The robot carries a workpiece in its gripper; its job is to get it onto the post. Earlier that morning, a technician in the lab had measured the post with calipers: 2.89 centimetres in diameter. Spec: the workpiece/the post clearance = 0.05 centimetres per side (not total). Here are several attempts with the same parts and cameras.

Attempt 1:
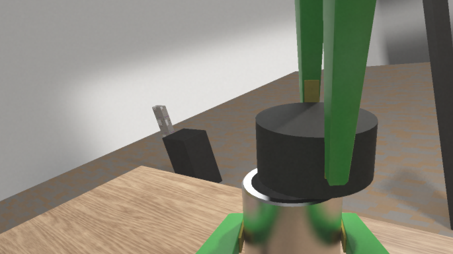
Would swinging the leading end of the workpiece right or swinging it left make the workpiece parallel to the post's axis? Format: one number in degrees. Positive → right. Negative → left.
0
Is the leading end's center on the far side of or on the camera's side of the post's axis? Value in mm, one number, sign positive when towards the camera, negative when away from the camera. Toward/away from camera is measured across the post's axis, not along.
-3.0

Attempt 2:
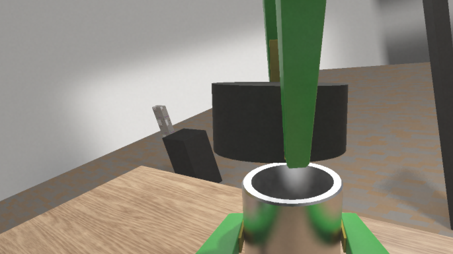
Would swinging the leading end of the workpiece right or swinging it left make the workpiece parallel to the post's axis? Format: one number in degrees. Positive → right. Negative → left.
1
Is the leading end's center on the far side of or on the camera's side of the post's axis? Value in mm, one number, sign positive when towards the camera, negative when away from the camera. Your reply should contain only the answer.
8.1

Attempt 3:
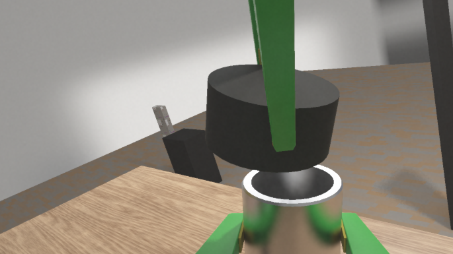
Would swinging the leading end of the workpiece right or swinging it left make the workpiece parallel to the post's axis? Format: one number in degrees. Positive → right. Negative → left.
7
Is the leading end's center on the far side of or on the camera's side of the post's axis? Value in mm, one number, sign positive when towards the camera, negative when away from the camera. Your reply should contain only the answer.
0.7
